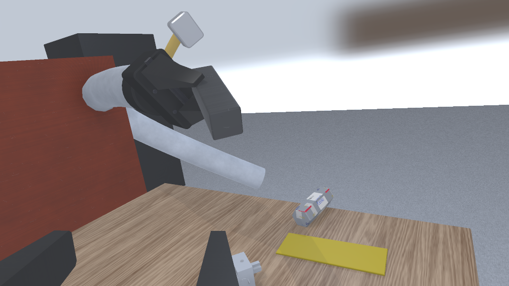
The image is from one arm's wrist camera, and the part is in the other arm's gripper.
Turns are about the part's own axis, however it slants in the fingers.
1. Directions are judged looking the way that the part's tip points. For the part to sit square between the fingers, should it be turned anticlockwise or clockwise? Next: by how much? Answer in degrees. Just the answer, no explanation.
clockwise, 28°
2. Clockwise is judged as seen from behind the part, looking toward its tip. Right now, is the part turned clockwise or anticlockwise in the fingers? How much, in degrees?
anticlockwise, 28°
